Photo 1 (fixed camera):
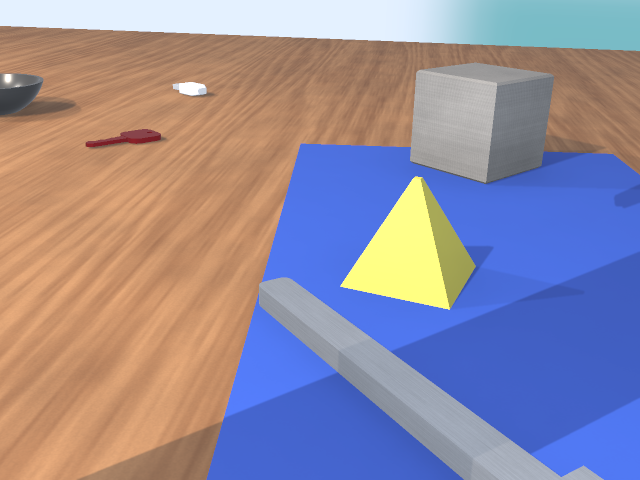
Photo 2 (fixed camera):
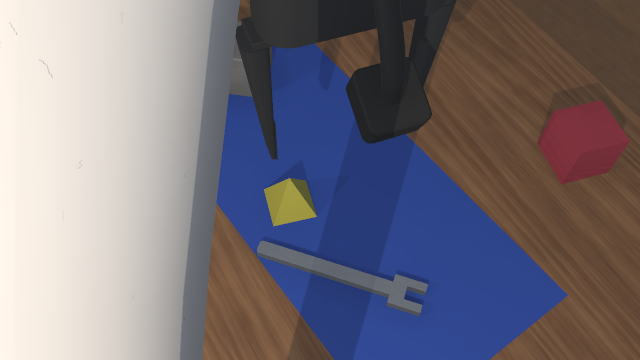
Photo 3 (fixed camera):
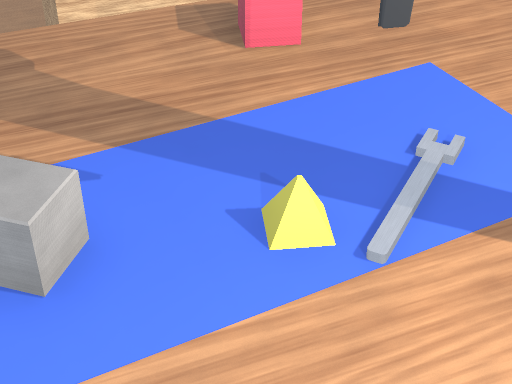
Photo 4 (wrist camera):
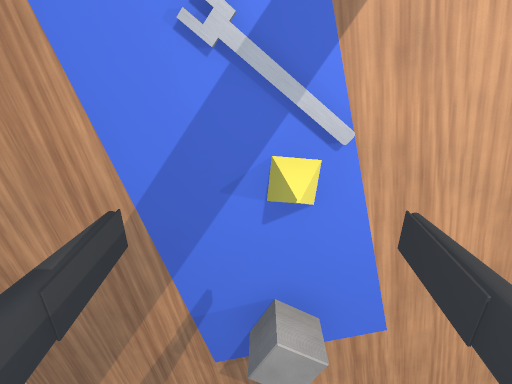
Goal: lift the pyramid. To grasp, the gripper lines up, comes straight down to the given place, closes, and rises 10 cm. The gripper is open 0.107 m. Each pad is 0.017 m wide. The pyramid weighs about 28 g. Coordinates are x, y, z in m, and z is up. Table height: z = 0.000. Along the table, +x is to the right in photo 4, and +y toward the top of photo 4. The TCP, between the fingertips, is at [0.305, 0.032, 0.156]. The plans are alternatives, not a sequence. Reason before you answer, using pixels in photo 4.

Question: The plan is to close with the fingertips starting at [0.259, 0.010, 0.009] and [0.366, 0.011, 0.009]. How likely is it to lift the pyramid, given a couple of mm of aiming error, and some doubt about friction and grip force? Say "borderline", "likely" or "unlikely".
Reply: Open fingertips: [209, 162] and [332, 162]
Their height above the table: 0.009 m
Way in: clear.
The fingers overlap it by 0.011 m from their tips.
They meet a corner or a slope.
That's too steep for friction to hold.
Answer: unlikely

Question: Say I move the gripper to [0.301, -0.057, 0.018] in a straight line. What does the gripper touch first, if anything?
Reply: Path of the gripper's tip: [261, 229] to [256, 234]
Height above the table: 0.156 m to 0.018 m
Nothing is in the way.
Answer: Nothing
